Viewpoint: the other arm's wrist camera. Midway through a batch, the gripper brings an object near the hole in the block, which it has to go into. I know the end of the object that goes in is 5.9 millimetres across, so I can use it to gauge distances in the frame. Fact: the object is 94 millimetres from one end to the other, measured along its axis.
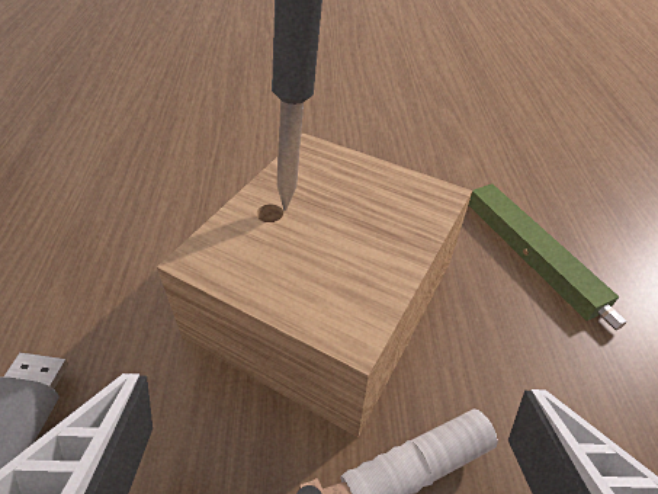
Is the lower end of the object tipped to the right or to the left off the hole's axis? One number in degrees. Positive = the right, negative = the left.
-6

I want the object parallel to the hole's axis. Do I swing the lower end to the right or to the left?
Right

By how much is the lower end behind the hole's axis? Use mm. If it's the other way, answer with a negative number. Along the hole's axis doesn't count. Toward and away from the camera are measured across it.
0.8

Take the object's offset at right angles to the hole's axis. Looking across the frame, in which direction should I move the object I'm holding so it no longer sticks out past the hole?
To the left.

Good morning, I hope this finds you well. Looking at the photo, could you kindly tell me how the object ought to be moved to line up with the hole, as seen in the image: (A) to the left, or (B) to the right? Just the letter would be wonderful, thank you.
A

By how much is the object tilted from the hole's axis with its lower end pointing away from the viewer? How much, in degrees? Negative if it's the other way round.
-6

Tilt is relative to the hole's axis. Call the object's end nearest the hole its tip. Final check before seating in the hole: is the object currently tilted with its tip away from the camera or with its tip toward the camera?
It is tilted with its tip 6° toward the camera.
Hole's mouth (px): (270, 213)
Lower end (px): (285, 209)
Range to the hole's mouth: 14.4 cm
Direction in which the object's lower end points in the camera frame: [-0.11, 0.77, 0.63]
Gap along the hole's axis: 0.2 mm
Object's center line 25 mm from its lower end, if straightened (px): (281, 138)
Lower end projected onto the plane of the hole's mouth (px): (285, 210)
